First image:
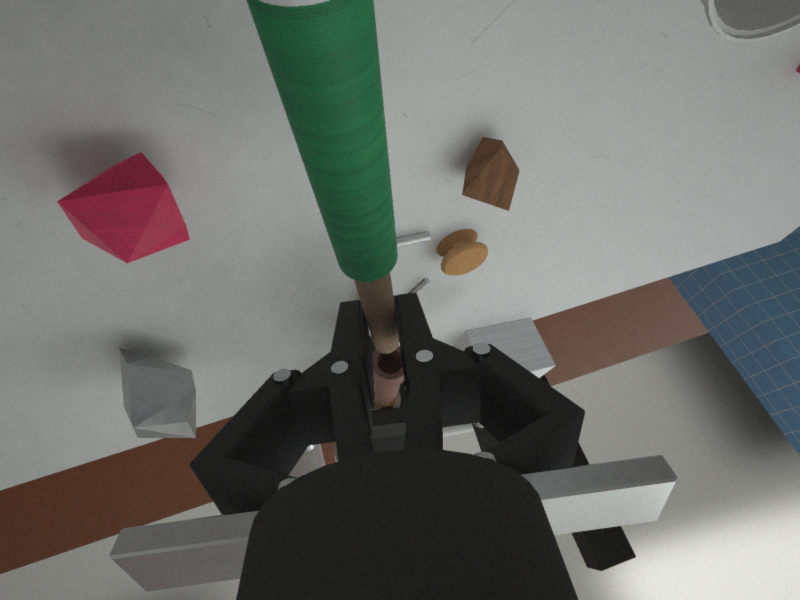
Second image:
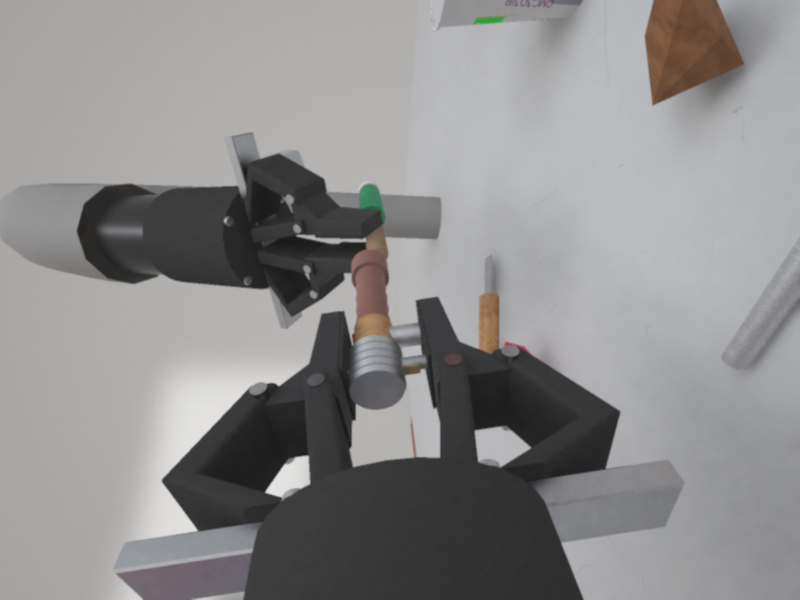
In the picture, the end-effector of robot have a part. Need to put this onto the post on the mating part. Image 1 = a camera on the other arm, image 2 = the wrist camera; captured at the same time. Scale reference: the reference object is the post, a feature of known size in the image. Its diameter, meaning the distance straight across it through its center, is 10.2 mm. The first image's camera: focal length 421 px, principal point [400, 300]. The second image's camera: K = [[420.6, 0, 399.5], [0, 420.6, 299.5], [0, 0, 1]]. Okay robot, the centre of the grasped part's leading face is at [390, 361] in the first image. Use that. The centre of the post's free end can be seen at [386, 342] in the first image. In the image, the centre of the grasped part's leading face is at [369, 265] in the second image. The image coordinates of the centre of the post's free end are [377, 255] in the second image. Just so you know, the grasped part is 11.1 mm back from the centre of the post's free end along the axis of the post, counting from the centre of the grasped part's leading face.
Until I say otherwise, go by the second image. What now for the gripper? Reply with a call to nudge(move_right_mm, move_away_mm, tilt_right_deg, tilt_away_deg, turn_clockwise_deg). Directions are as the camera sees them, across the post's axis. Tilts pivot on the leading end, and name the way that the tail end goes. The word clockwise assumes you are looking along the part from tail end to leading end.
nudge(4.2, 0.0, 1, -7, 0)
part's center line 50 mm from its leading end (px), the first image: [385, 393]
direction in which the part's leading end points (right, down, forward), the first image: [0.07, -0.46, -0.88]
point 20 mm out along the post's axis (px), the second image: [380, 272]
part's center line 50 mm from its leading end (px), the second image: [373, 336]
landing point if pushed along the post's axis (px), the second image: [368, 256]
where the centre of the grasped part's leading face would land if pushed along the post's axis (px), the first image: [388, 352]
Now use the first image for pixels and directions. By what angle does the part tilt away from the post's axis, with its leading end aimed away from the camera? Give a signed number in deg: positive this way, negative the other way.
0
